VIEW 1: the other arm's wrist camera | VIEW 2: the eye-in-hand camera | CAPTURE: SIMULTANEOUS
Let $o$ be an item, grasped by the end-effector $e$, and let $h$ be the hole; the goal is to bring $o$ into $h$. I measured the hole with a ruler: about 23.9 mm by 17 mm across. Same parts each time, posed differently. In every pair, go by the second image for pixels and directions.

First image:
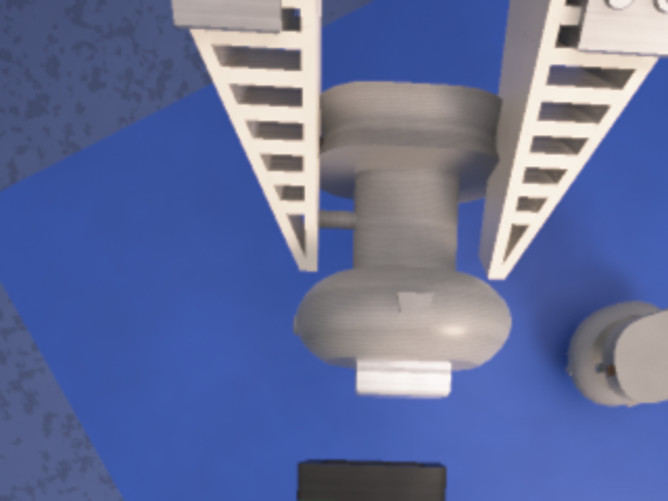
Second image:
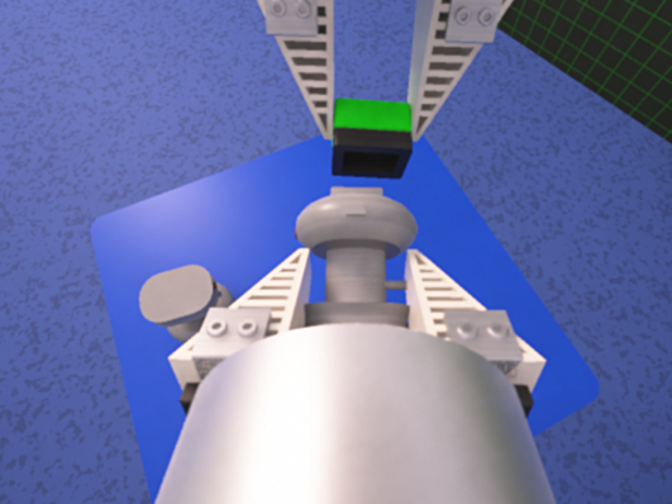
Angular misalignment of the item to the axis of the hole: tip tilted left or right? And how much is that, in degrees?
0 deg

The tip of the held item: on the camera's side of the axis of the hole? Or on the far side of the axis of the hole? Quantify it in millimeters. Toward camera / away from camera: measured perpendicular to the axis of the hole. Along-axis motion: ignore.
1.3 mm to the camera's side

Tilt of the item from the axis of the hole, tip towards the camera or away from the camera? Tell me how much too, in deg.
0 deg

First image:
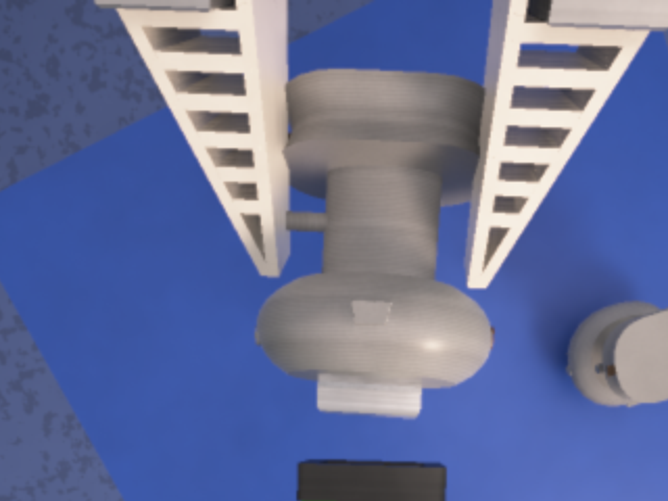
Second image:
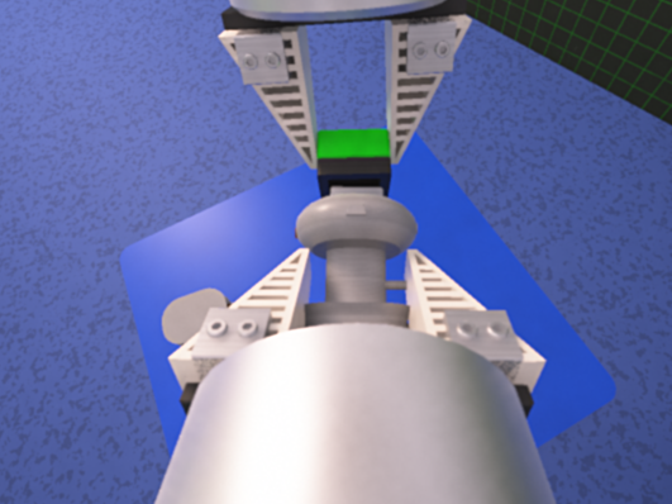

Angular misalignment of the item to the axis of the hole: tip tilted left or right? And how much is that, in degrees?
2 deg right

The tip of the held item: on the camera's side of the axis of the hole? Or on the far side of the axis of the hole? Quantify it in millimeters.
14.8 mm to the camera's side

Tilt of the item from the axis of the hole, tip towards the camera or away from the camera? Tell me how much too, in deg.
1 deg towards

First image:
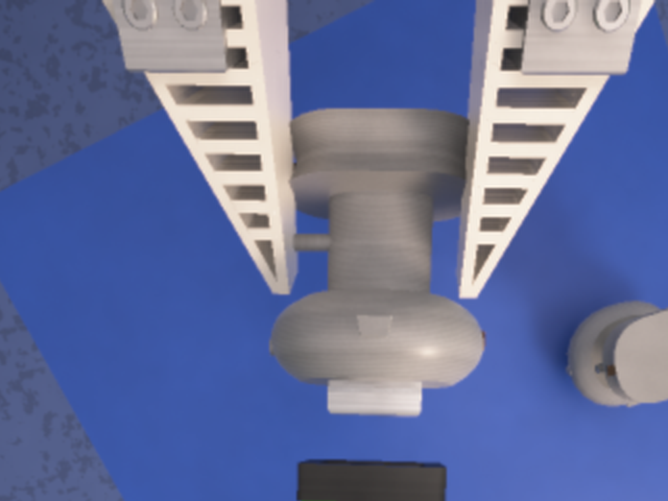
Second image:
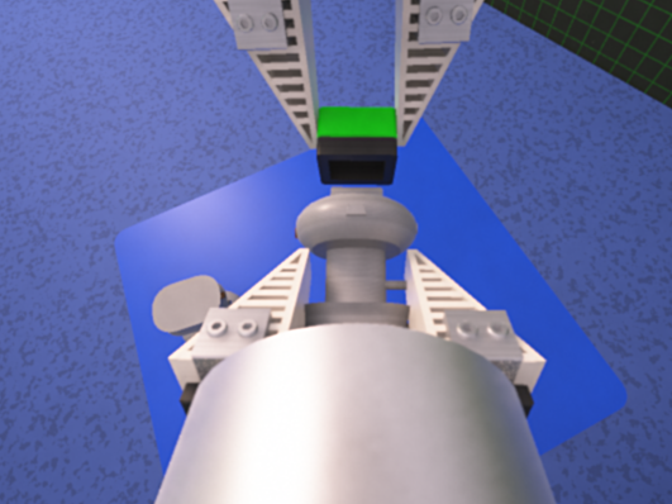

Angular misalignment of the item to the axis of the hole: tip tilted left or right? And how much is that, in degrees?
0 deg

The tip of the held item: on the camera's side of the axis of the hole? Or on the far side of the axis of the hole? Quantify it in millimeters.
0.0 mm

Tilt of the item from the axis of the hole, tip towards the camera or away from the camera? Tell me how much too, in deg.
0 deg

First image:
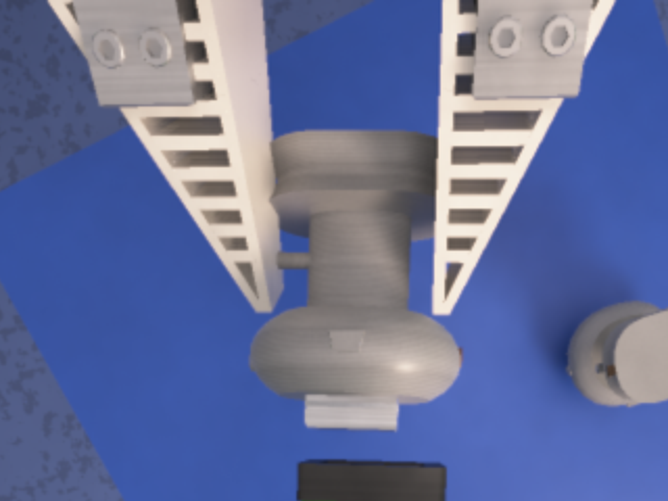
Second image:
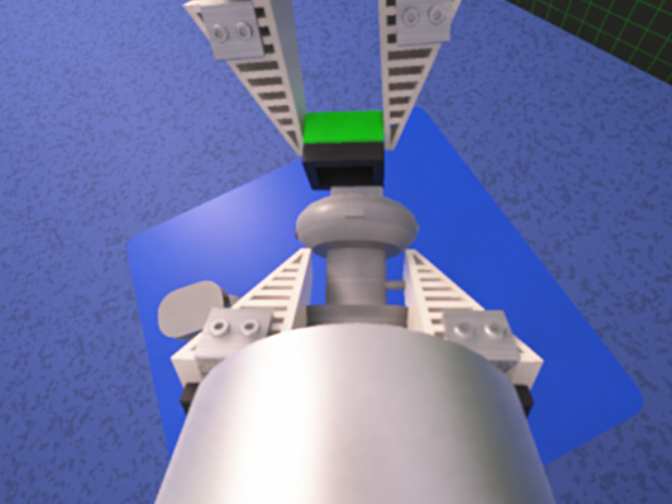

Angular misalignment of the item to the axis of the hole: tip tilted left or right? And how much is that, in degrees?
0 deg

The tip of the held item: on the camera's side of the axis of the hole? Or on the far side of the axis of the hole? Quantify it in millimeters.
0.2 mm to the far side

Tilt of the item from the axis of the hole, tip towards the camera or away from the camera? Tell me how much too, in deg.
2 deg towards
